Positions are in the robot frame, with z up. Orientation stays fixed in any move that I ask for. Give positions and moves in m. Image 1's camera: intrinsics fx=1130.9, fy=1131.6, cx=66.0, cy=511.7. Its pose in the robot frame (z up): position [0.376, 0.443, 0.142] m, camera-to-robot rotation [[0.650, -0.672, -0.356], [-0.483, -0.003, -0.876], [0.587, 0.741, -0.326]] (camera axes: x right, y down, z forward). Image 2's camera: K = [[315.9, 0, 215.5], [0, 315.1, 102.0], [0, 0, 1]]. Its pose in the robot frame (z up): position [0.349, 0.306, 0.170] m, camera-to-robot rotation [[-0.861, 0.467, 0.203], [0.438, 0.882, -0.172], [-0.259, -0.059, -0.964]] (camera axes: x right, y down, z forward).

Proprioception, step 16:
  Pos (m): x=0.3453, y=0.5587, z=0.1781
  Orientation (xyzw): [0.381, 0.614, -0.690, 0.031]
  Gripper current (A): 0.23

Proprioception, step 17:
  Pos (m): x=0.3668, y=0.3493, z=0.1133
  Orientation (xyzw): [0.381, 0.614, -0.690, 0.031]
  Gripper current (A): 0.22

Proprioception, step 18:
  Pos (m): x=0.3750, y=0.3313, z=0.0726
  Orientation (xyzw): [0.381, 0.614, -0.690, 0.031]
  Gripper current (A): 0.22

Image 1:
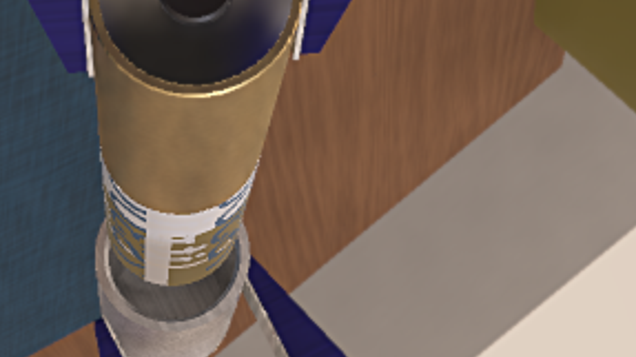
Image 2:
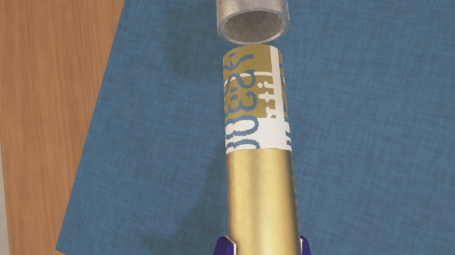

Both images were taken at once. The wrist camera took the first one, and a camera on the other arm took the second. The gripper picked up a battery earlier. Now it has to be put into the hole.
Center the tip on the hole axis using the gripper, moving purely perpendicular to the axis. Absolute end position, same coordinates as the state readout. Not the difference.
x=0.3736, y=0.3313, z=0.0746
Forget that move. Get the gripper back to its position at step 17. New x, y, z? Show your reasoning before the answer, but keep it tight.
Now at x=0.3750, y=0.3313, z=0.0726
Move by x=-0.0082, y=0.0180, z=0.0407
x: 0.3750 - 0.0082 = 0.3668
y: 0.3313 + 0.0180 = 0.3493
z: 0.0726 + 0.0407 = 0.1133
Answer: x=0.3668, y=0.3493, z=0.1133
